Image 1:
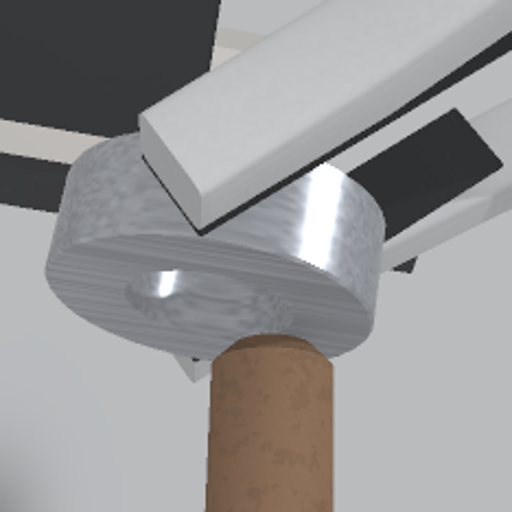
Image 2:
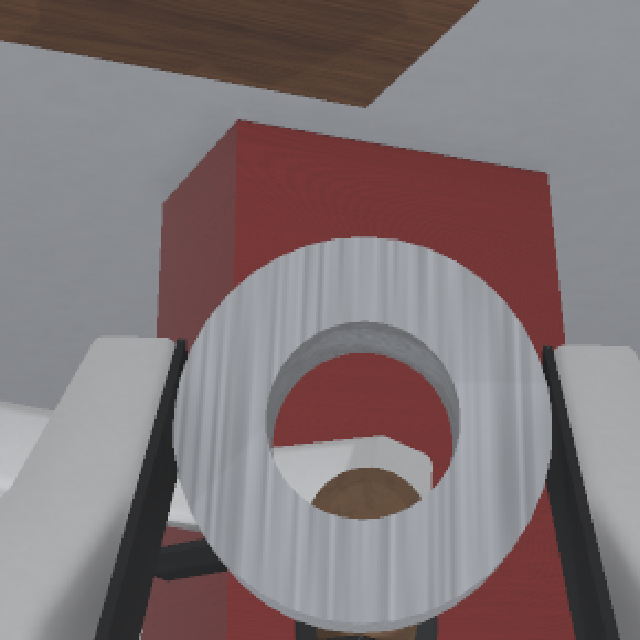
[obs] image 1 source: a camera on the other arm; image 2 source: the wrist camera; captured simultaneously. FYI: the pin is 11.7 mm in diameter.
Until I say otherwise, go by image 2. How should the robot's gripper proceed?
Tilt the held ring's back end 7° further from the camera, pivoting on its leading end. Move the held ring 6 mm nearer to the camera. Then push it straight on.
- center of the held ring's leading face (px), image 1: (208, 306)
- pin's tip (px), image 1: (272, 347)
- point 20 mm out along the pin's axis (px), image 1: (277, 162)
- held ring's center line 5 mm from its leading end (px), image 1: (217, 259)
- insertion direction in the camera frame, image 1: [-0.01, 0.90, -0.43]
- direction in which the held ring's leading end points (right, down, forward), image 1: [-0.14, 0.89, -0.44]
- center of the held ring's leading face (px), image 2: (362, 442)
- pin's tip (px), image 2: (367, 524)
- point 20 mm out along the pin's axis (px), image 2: (368, 452)
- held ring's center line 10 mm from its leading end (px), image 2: (363, 417)
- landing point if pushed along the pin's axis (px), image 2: (362, 455)
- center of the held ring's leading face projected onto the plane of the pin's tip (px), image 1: (207, 342)
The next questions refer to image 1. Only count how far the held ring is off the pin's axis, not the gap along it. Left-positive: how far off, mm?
6 mm
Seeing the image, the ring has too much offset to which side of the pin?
The left
